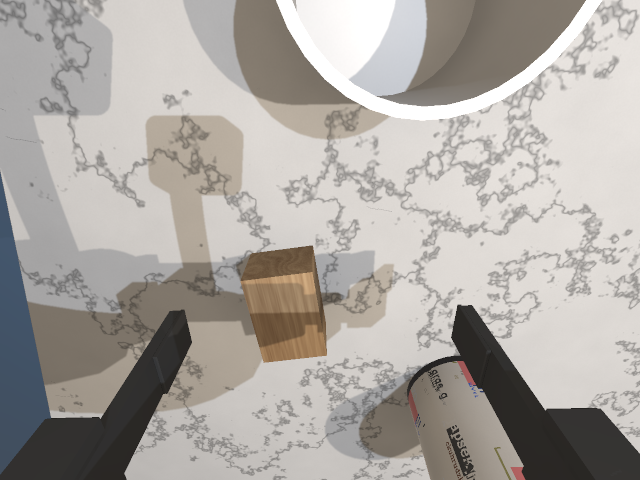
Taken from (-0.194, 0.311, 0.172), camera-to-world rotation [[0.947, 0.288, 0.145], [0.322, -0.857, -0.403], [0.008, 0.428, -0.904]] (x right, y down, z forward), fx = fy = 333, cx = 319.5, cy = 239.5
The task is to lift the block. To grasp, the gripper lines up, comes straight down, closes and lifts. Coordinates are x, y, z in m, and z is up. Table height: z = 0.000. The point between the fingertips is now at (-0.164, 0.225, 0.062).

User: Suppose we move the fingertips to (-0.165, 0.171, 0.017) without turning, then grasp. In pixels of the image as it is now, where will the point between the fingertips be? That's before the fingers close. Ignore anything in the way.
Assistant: (289, 342)

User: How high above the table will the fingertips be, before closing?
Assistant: 0.017 m

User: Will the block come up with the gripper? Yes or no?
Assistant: Yes

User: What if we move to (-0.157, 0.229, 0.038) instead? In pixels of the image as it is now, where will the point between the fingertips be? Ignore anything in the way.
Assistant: (336, 289)

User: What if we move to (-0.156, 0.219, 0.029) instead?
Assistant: (331, 294)
